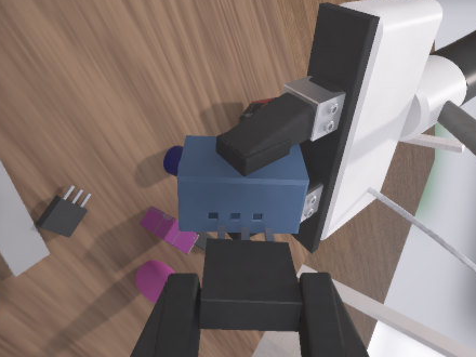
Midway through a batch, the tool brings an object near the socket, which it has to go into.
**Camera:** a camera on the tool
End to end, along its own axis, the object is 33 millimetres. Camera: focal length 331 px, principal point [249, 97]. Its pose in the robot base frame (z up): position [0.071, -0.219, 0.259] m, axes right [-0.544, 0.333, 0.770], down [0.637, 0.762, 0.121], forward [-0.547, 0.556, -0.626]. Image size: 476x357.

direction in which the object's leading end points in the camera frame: [-0.06, -0.25, 0.97]
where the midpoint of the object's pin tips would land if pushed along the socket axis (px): [244, 215]
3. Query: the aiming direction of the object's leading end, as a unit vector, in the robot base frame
[-0.66, 0.33, -0.68]
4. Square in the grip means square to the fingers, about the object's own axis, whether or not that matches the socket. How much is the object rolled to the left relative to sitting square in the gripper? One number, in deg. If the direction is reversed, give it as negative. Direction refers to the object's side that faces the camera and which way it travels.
-6
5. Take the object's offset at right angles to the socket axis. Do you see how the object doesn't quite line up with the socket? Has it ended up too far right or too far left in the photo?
It's ended up too far right.
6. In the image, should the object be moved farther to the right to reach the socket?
No
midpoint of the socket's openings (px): [235, 217]
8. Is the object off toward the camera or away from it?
toward
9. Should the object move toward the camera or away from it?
away
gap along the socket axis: 6.3 mm
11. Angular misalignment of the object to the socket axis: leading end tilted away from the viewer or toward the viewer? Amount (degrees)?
away, 14 degrees
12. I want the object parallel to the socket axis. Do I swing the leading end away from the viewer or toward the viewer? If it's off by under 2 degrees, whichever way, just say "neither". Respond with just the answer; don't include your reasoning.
toward
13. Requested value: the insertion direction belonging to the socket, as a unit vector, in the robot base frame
[-0.76, 0.11, -0.64]
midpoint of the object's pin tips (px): [244, 229]
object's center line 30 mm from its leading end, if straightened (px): [248, 325]
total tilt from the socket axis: 14 degrees
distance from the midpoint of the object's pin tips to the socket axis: 3.4 mm
